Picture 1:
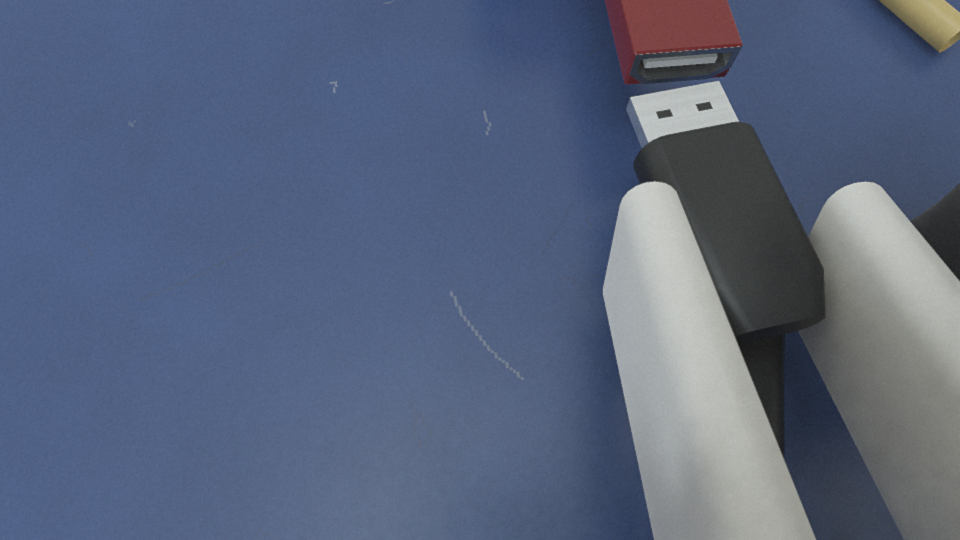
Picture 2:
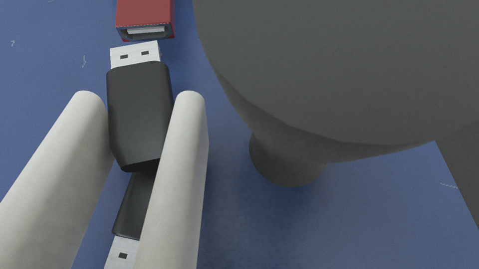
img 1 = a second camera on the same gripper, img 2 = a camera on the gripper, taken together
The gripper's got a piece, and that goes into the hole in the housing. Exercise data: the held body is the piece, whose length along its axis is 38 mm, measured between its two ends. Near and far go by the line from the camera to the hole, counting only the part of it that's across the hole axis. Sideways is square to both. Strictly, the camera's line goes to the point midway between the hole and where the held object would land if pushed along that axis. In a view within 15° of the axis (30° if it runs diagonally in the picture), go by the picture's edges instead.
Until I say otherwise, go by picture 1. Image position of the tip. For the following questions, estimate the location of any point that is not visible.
(670, 97)
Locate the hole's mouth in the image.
(682, 66)
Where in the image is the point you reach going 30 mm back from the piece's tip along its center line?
(747, 272)
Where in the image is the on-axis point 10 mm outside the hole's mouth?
(697, 118)
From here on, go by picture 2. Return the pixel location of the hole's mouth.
(145, 33)
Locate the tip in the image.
(135, 48)
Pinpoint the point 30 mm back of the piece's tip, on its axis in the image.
(144, 135)
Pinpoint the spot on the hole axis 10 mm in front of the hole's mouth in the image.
(144, 59)
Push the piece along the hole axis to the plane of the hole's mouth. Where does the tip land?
(136, 34)
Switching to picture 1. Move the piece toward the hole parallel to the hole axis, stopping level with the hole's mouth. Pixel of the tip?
(662, 69)
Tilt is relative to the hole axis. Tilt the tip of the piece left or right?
Right
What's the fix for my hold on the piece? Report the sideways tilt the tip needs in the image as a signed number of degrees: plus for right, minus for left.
7°
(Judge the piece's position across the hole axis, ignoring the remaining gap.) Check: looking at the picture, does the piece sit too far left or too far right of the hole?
Too far left
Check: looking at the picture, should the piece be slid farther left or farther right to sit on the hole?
Farther right
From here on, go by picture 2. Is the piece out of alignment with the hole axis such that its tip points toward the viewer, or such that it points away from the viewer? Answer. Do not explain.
away
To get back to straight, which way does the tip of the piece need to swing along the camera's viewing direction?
Toward the camera
